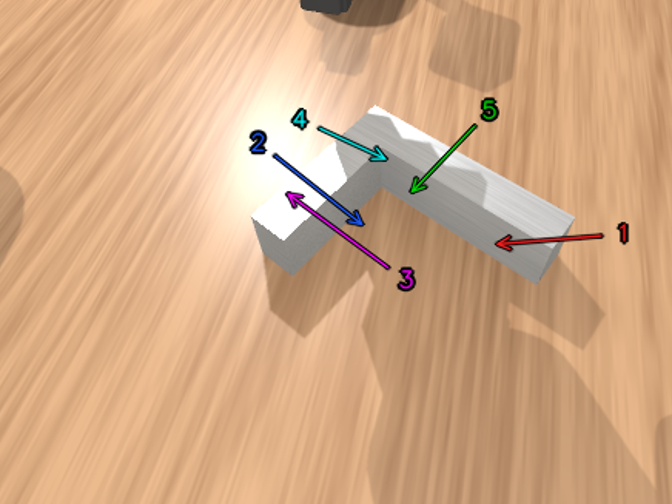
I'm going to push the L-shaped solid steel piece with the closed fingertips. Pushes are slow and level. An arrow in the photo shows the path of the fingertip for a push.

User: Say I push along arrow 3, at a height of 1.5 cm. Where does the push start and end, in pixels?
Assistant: From (388, 267) to (288, 194)

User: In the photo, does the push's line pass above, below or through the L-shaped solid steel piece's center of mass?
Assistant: Below it

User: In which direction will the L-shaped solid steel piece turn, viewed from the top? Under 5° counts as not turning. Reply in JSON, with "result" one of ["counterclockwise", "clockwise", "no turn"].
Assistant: {"result": "clockwise"}
